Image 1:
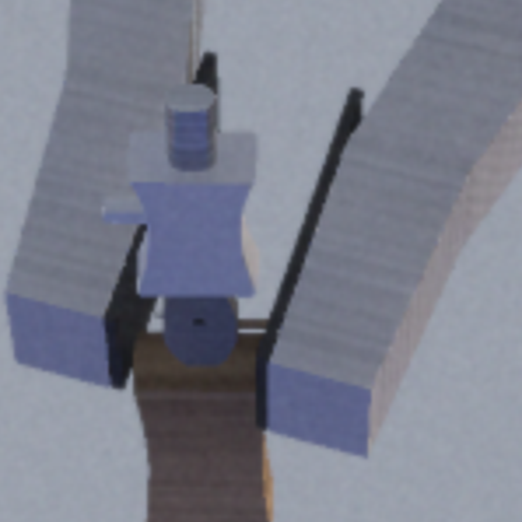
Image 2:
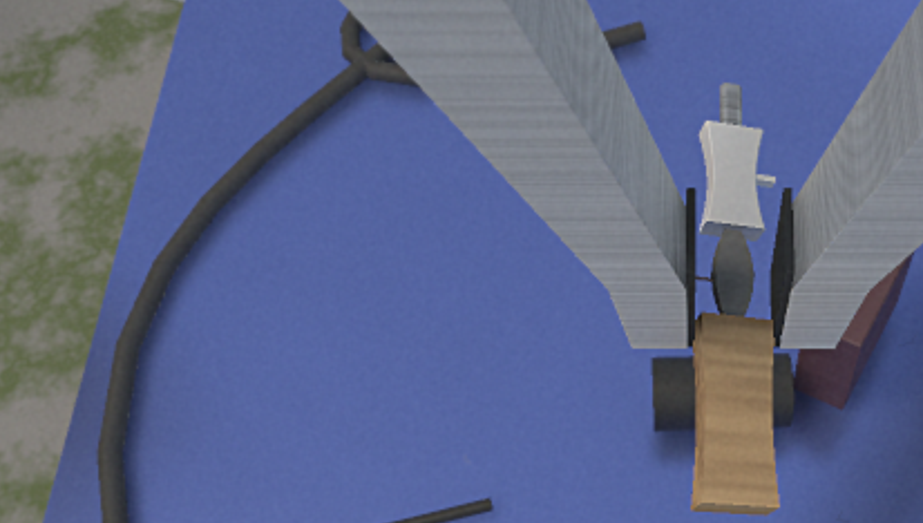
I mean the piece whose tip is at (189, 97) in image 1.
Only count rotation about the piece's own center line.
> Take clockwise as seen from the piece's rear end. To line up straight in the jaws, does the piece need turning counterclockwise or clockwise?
Counterclockwise
